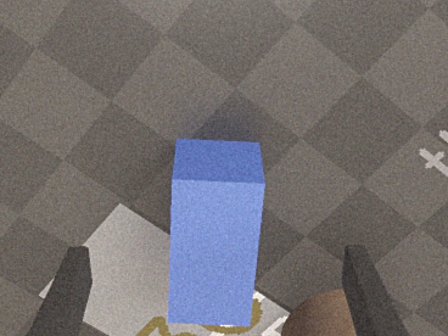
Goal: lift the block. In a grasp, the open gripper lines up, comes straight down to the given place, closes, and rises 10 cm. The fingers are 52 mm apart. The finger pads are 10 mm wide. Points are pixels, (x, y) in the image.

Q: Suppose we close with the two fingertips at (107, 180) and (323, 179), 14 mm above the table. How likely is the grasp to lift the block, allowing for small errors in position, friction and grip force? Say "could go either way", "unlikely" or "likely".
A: likely
